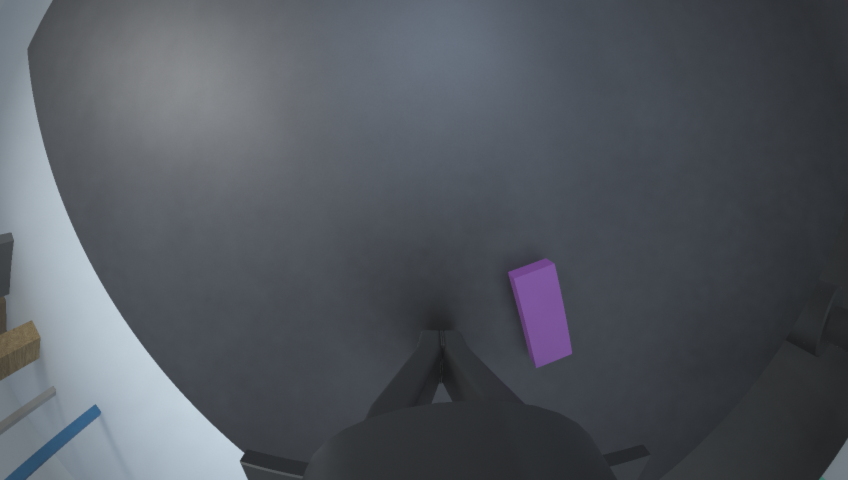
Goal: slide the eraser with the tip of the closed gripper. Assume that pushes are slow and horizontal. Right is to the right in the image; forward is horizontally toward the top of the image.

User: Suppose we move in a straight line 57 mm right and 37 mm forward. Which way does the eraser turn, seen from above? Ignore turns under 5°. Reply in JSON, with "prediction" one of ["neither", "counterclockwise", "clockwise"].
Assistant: {"prediction": "clockwise"}

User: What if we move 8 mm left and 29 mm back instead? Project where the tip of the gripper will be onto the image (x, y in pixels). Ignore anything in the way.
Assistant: (423, 396)

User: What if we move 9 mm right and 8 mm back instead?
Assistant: (458, 363)
